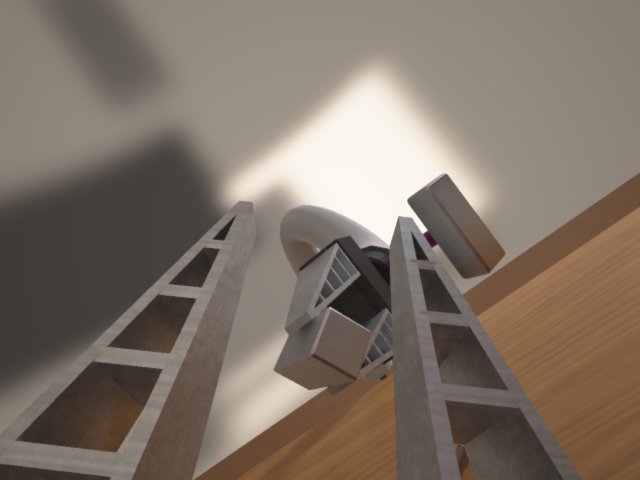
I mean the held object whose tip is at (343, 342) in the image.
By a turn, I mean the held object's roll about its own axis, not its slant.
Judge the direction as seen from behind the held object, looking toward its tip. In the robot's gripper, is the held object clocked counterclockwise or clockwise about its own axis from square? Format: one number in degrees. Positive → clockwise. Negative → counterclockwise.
+26
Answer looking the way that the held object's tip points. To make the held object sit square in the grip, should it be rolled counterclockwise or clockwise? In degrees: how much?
counterclockwise, 26°
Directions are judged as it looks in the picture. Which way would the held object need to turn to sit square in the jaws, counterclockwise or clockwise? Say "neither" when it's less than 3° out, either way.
clockwise
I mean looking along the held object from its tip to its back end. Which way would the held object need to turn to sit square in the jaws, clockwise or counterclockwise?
clockwise
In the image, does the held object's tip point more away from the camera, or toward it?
toward
